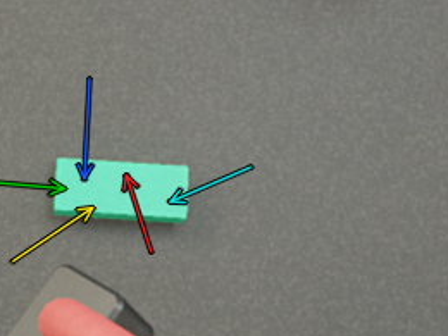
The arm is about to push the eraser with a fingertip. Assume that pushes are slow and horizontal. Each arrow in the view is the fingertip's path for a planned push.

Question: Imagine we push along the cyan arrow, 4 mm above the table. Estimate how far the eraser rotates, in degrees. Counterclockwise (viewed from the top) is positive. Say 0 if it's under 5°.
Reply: -12
